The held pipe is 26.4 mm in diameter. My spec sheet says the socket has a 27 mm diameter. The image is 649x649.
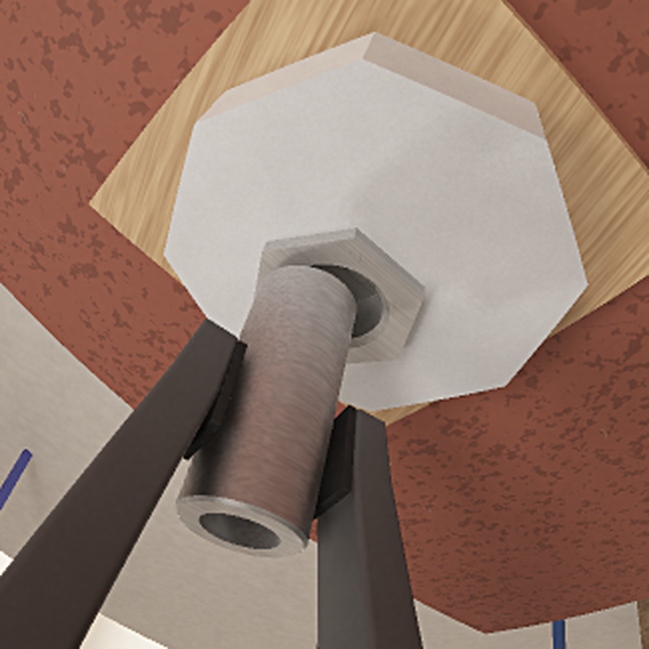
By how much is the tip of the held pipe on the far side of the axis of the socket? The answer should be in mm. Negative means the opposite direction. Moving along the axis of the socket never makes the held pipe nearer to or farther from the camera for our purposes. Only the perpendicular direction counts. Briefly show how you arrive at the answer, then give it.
Leading end at [306, 303], socket at [332, 309]
Gap along the axis ≈ 4.0 mm
Pushed straight in, it lands at [310, 294]
Its miss has a component of 7.9 px toward the camera
Scale that way ≈ 2.67 px/mm
Offset = 7.9 / 2.67 = 3.0 mm
Final answer: -3.0
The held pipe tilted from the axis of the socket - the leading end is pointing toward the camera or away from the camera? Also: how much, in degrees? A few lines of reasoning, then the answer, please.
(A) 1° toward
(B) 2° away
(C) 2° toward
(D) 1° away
If it were straight, the held pipe would be seen about 44° from end-on
It's seen about 46° from end-on
Its rear end leans 46 - 44 = 2° away from the camera, so its leading end points toward the camera
Final answer: C
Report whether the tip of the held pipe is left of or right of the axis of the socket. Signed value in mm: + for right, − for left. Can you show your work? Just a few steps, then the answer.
Leading end at [306, 303], socket at [332, 309]
Gap along the axis ≈ 4.0 mm
Pushed straight in, it lands at [310, 294]
Its miss has a component of 26.4 px left
Scale that way ≈ 3.72 px/mm
Offset = 26.4 / 3.72 = 7.1 mm
Final answer: -7.1
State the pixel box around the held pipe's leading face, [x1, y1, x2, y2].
[258, 265, 356, 337]
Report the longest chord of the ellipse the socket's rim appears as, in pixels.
99
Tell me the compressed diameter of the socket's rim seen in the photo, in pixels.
70
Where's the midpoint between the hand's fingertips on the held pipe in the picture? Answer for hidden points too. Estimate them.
[282, 393]
